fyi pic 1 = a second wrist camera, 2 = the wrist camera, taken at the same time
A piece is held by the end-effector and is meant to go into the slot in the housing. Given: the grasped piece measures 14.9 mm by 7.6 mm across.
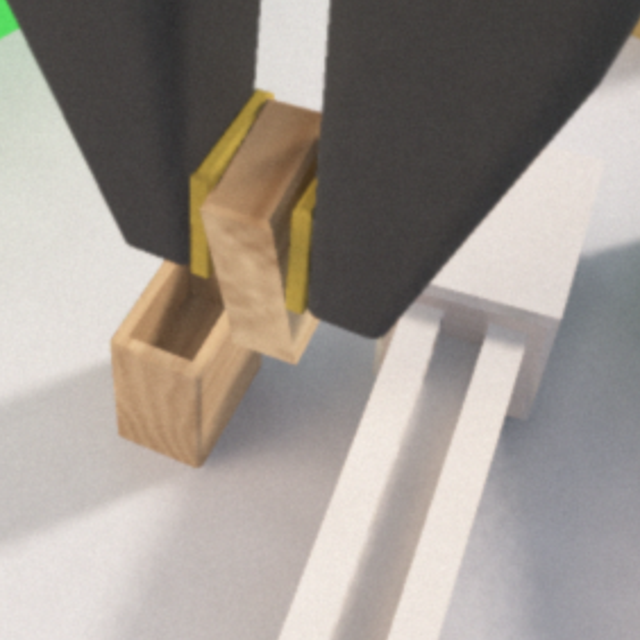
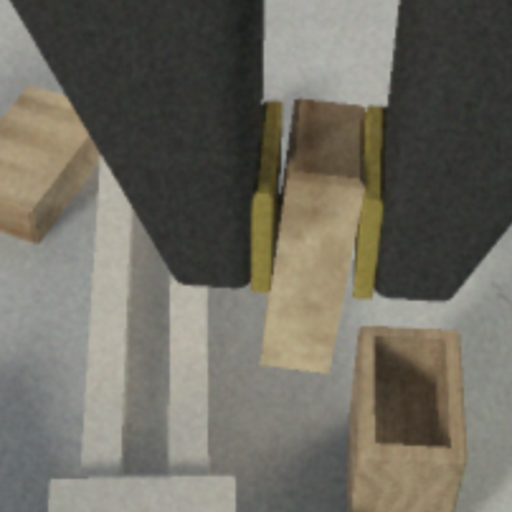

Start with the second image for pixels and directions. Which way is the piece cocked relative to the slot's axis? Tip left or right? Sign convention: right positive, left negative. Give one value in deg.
-4
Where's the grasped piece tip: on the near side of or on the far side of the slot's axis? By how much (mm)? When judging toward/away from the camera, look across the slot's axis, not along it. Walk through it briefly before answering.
The second image: tip at (296, 329), slot at (411, 389)
The first image: tip at (293, 304), slot at (189, 302)
Let g be the gap along the axis, d the offset away from the second image's camera, and s the offset to the right in the second image
s ≈ -13.8 mm
In the second image it looks 4.5 mm out along the axis: 0.61 g + 0.79 d + 0.06 s = 4.5
In the first image it looks -0.3 mm out along the axis: 0.64 g - 0.65 d + 0.41 s = -0.3
Solving: g = 8.5 mm, d = 0.2 mm
Answer: 0.2 mm to the far side
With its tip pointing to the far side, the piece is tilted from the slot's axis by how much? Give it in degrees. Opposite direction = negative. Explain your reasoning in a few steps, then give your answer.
Tip at (296, 329)
20 mm back along its center line: (320, 184)
If it were straight, that would be at (303, 203)
The difference has a component of 23.1 px to the far side
At about 6.86 px/mm, that's 23.1 / 6.86 = 3.4 mm
Its top leans asin(3.4 / 20) = 10° that way, so its tip points to the near side
Answer: -10
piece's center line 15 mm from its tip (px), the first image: (280, 225)
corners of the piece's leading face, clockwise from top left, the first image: (293, 249), (344, 265), (293, 361), (241, 343)
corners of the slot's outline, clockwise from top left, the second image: (373, 335), (445, 339), (451, 447), (374, 443)
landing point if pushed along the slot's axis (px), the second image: (294, 374)
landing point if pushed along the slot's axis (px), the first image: (290, 350)
